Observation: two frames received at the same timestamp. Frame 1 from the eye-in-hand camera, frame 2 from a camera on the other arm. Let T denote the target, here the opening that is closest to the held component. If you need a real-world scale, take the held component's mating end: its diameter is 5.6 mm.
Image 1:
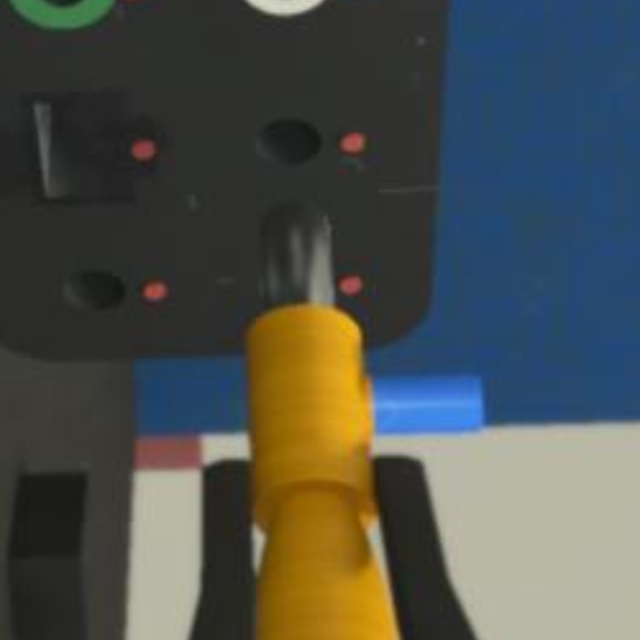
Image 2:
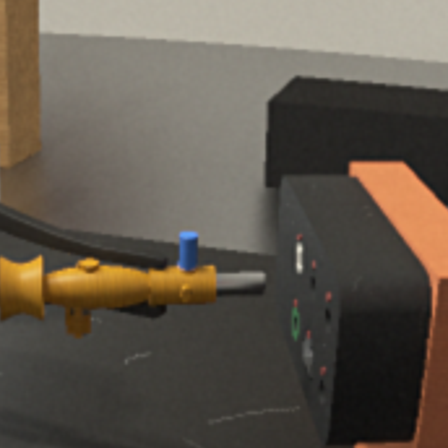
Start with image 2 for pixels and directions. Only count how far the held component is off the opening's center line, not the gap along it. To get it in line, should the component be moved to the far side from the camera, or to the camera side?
To the camera side, 2.4 mm.

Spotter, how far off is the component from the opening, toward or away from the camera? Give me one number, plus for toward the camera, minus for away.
-2.4 mm

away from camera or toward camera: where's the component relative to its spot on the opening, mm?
away from camera, 2.4 mm

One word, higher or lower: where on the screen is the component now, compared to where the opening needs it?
higher

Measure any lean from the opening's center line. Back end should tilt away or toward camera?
away

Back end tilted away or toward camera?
toward

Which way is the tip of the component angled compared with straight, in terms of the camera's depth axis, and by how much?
Away from the camera, 2°
